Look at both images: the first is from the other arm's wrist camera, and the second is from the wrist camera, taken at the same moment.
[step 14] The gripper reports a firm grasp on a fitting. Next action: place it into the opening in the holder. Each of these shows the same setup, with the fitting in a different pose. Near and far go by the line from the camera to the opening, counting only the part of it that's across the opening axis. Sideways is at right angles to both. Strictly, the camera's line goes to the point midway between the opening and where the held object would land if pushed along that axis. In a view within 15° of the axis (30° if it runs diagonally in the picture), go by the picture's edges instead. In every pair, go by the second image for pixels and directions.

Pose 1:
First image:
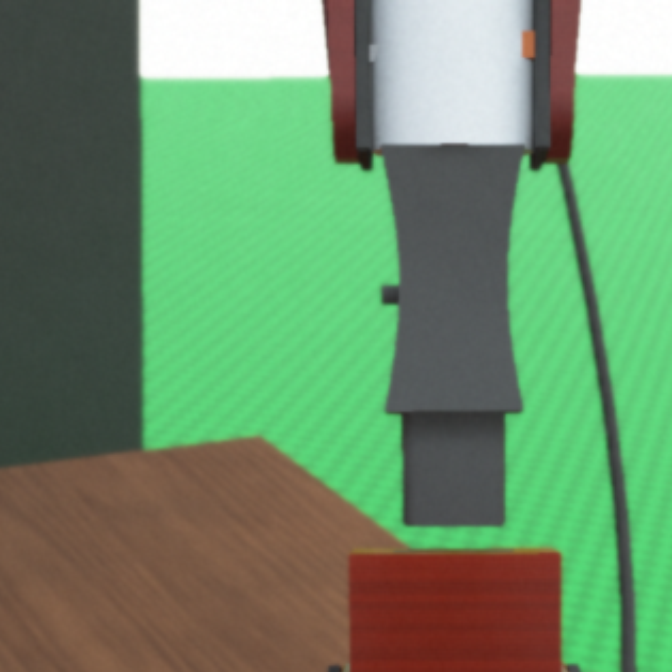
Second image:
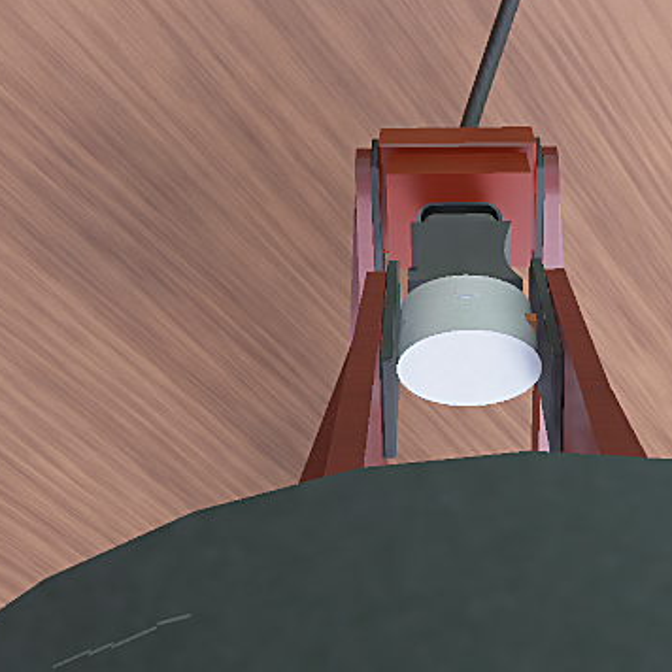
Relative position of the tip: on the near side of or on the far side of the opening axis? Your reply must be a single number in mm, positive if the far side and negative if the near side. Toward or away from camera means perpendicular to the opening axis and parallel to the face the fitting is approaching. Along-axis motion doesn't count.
0
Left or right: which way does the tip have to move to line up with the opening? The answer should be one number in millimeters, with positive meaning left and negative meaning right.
0
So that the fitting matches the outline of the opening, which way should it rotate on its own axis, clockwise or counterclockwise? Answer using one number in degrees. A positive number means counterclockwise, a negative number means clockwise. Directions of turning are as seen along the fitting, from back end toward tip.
0.0
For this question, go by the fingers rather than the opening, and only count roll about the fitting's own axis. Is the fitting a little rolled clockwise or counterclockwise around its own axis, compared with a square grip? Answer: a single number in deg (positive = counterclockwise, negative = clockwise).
0.0
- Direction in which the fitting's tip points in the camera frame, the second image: [-0.05, -0.37, 0.93]

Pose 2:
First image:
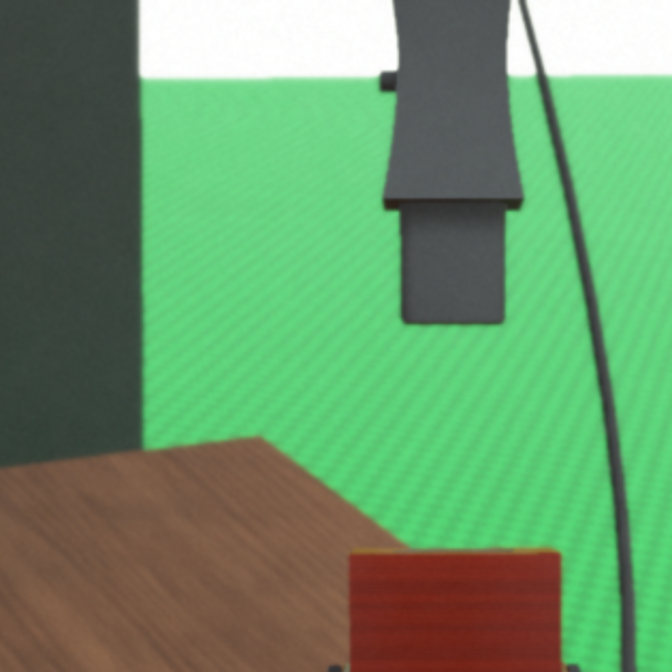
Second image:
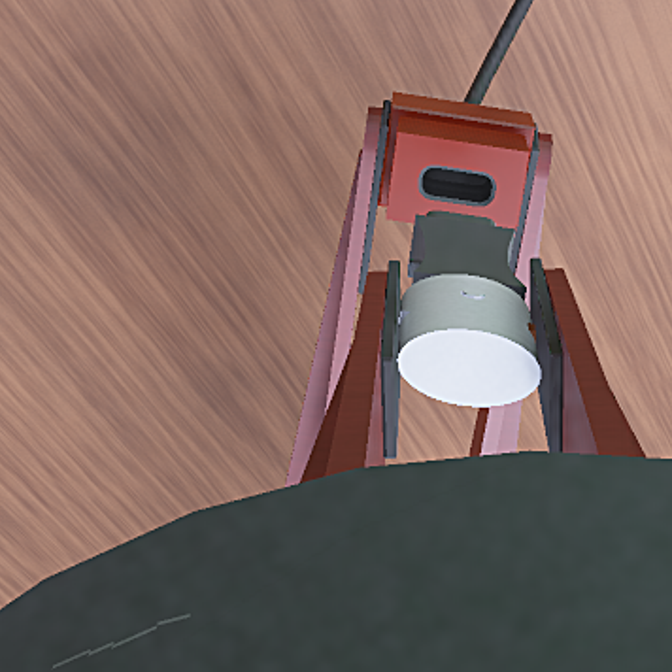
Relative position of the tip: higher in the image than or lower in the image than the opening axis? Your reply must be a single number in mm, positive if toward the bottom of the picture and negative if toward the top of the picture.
0
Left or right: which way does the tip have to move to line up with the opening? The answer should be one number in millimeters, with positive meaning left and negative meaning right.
0
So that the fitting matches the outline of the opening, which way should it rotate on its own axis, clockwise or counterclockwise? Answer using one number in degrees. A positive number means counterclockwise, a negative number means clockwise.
0.0
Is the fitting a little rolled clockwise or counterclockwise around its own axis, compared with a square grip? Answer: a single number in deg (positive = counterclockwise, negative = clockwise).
-9.5
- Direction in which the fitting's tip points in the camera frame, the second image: [-0.05, -0.37, 0.93]

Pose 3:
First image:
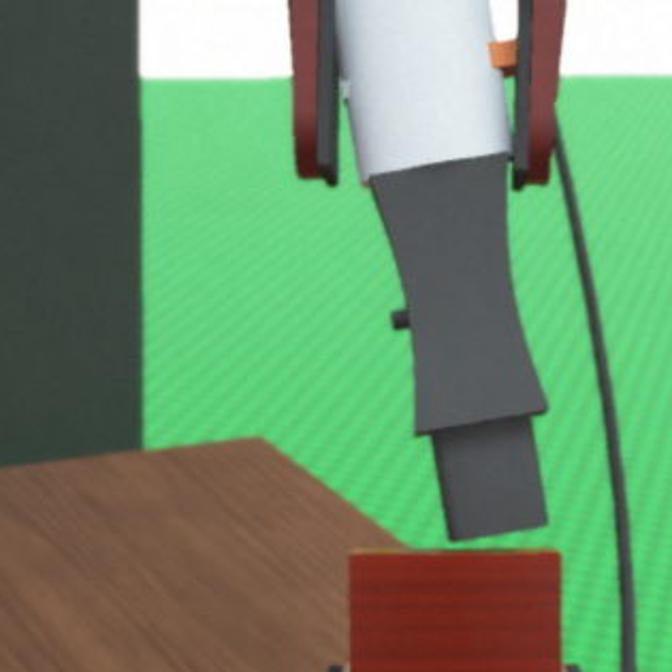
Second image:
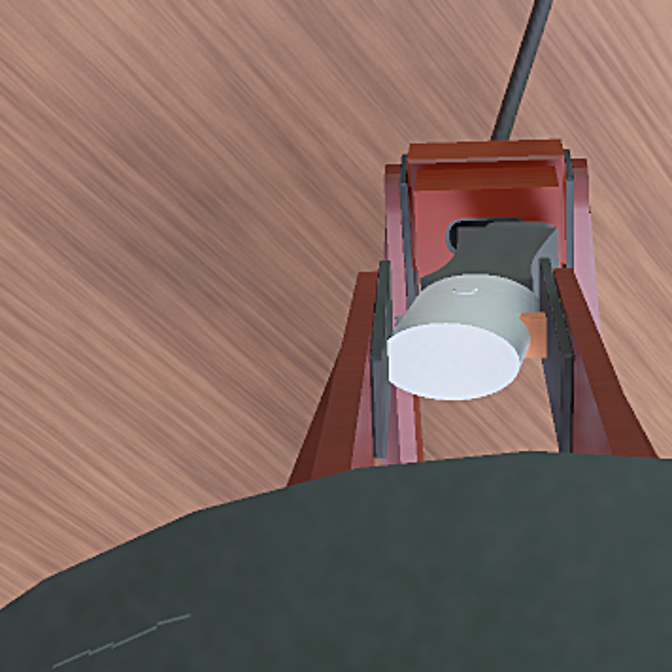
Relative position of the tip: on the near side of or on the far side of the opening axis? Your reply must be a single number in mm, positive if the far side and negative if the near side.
-1
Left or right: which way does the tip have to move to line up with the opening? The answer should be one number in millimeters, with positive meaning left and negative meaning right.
5
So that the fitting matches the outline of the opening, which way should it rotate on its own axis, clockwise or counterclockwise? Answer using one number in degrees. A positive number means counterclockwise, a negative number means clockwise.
-0.8
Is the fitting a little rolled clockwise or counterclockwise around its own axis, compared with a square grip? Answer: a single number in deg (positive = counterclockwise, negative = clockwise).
2.1
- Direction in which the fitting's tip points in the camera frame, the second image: [0.15, -0.34, 0.93]

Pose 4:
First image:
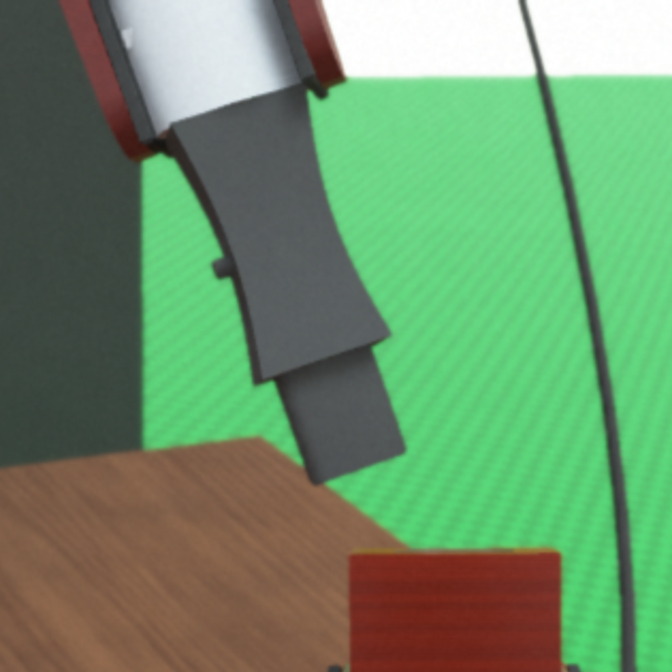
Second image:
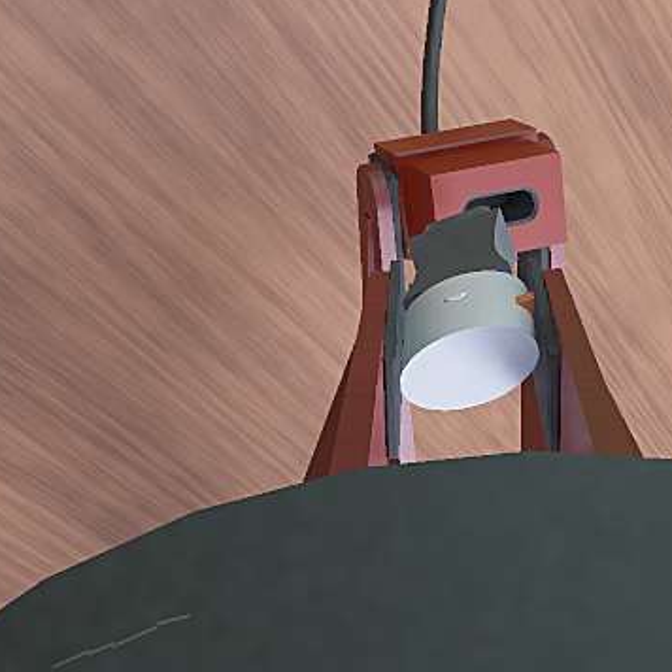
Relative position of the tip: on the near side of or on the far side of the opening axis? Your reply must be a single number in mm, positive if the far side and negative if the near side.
-8
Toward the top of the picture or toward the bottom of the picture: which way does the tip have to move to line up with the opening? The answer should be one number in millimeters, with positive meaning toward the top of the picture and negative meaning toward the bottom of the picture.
5
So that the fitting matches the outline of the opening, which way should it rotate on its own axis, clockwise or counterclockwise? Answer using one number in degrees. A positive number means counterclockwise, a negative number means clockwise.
-13.4
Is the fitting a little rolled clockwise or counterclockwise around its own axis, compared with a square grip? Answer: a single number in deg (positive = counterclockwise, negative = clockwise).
18.8
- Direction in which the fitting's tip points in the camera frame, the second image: [-0.05, -0.37, 0.93]
